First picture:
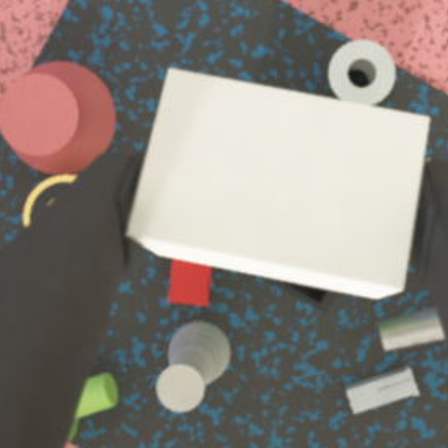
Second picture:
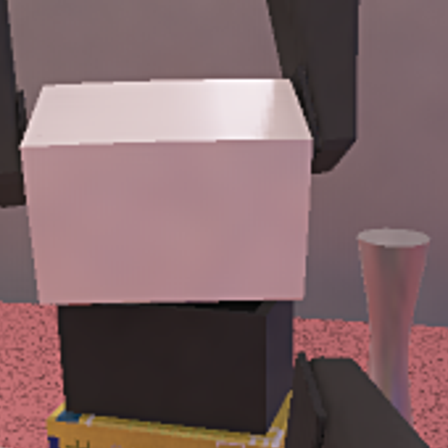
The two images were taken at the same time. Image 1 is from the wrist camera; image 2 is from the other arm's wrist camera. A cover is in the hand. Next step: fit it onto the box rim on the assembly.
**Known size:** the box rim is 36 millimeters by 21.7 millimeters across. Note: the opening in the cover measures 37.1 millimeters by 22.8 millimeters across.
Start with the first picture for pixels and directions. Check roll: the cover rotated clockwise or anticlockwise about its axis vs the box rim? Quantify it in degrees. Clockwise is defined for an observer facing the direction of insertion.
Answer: 18° anticlockwise

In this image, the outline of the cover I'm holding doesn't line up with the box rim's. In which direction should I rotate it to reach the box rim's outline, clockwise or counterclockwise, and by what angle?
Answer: Clockwise, 18°.

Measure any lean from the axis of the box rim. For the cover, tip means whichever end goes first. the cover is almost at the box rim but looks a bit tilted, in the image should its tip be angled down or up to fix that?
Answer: its tip should be angled up.

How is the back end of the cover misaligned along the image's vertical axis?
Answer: Tilted up

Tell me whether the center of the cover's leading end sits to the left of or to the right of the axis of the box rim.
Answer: right

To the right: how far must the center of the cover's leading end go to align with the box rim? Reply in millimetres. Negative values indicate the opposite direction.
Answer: -1.6

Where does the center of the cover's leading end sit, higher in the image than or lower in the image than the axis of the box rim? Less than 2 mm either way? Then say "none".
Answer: higher

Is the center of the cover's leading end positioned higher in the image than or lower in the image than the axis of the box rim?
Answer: higher

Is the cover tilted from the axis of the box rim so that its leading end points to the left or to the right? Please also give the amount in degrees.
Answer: 2° left

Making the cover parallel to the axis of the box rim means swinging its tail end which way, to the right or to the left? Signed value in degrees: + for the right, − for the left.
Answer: -2

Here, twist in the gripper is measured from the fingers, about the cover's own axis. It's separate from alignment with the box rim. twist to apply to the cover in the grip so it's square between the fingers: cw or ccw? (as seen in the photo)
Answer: ccw

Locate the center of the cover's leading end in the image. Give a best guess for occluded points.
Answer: x=281, y=206

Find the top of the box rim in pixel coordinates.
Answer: x=274, y=221

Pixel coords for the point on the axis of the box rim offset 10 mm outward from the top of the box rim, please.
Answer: x=271, y=227

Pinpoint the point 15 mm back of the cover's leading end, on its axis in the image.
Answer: x=281, y=190

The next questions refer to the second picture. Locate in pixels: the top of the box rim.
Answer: x=178, y=287

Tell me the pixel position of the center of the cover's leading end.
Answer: x=171, y=259

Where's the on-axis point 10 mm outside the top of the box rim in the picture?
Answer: x=175, y=230

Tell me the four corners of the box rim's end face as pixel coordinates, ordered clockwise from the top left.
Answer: x=55, y=300, x=106, y=265, x=294, y=276, x=266, y=315

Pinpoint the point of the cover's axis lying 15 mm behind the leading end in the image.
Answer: x=168, y=177

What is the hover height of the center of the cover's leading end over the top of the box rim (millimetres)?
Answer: 6.0

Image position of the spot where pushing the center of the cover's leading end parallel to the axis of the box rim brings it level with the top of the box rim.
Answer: x=172, y=294

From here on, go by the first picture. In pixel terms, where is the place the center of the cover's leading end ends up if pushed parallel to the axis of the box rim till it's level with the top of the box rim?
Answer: x=282, y=204
